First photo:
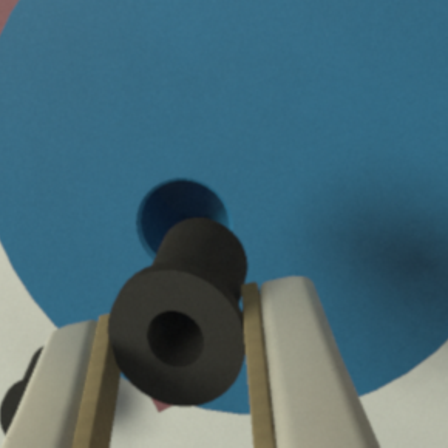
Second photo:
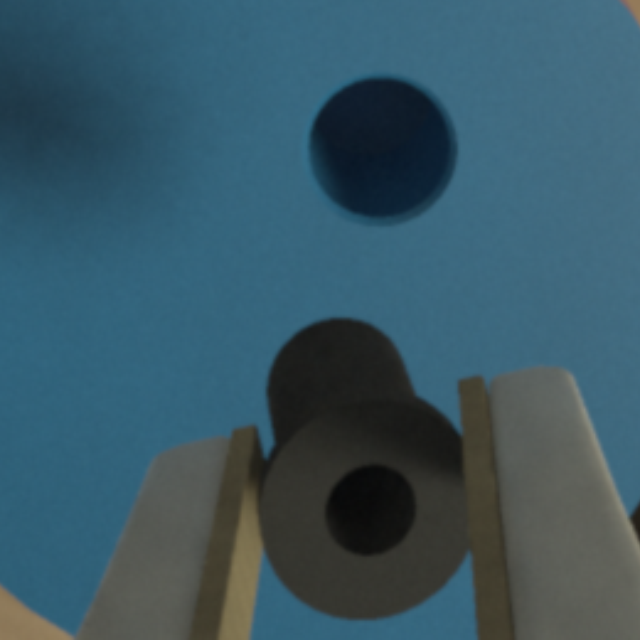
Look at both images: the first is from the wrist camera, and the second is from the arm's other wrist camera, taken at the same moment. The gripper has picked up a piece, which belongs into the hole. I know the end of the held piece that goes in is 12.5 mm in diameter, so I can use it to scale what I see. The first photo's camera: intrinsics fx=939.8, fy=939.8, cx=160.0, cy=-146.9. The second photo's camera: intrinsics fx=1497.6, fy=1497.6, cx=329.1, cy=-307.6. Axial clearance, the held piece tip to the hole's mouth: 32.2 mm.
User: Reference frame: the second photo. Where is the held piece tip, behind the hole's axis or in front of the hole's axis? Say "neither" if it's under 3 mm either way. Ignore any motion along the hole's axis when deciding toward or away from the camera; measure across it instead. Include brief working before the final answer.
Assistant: The second photo: leading end at [337, 387], hole at [379, 149]
The first photo: leading end at [203, 261], hole at [184, 225]
Let g be the gap along the axis, d the offset away from the second photo's camera, and s the offset to the right in the second photo
s ≈ -7.1 mm
In the second photo it looks 18.9 mm out along the axis: 0.33 g + 0.94 d + 0.06 s = 18.9
In the first photo it looks 3.9 mm out along the axis: 0.43 g - 0.85 d + 0.3 s = 3.9
Solving: g = 32.3 mm, d = 9.2 mm
=> Behind

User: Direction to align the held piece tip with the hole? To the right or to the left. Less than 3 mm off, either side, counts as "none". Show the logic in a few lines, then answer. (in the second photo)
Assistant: Leading end at [337, 387], hole at [379, 149]
Gap along the axis ≈ 32.2 mm
Pushed straight in, it lands at [326, 240]
Its miss has a component of 64.8 px to the left
Scale that way ≈ 9.15 px/mm
Offset = 64.8 / 9.15 = 7.1 mm
=> Right

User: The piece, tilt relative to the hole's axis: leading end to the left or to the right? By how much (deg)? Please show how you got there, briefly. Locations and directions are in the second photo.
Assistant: Leading end at [337, 387]
10 mm back along its center line: [353, 447]
If it were straight, that would be at [341, 449]
The difference has a component of 12.1 px to the right
At about 12.32 px/mm, that's 12.1 / 12.32 = 1.0 mm
Its rear end leans asin(1.0 / 10) = 6° that way, so its leading end points to the left
=> 6 deg left
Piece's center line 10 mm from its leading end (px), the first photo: [189, 299]
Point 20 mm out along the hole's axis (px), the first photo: [171, 283]
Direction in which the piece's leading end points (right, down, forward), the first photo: [0.22, -0.06, 0.97]
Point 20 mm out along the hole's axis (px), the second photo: [393, 221]
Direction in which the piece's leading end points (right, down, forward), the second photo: [-0.13, -0.03, 0.99]
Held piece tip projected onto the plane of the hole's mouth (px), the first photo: [218, 171]
